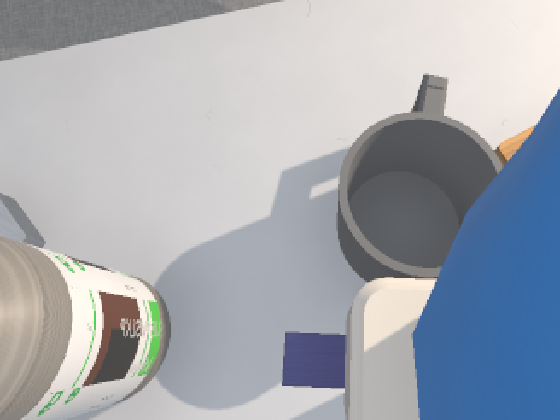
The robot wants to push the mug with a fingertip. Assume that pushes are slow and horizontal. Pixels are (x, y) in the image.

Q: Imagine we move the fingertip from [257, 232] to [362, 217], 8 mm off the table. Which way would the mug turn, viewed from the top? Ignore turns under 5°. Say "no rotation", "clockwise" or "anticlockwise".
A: no rotation
